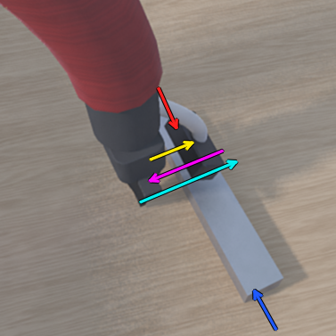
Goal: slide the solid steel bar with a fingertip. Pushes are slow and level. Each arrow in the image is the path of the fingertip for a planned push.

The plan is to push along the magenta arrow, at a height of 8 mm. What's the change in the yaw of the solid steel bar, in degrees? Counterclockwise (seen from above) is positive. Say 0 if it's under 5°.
33
